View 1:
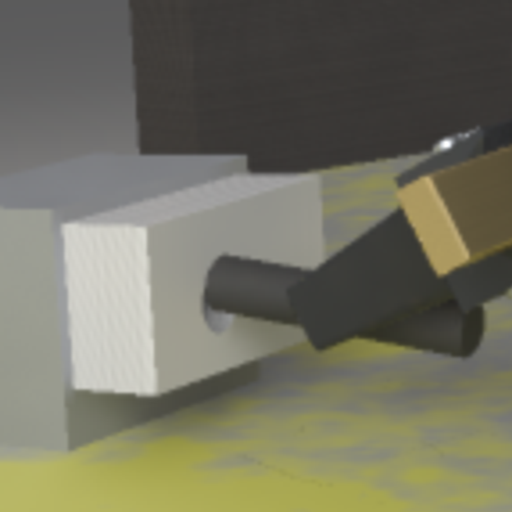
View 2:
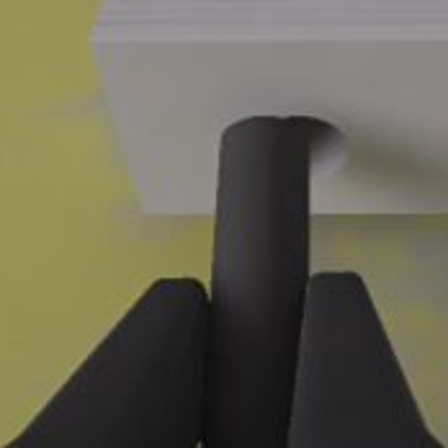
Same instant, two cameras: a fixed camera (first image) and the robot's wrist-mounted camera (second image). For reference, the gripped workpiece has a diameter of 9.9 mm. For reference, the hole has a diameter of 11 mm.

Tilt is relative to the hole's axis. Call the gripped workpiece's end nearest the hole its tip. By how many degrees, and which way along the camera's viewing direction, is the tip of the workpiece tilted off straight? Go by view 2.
7° toward the camera
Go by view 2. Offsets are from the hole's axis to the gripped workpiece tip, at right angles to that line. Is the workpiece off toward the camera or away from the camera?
toward the camera
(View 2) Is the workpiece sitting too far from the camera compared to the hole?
No
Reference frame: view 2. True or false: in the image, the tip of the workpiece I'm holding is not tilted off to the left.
False
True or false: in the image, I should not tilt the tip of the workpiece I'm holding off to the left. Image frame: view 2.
True
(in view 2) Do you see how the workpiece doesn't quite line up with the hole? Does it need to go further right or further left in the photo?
It needs to go further right.
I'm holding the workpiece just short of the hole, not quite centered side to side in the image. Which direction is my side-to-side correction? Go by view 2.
Rightward.
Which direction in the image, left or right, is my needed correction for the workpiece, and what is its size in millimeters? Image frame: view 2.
Right, 4.2 mm
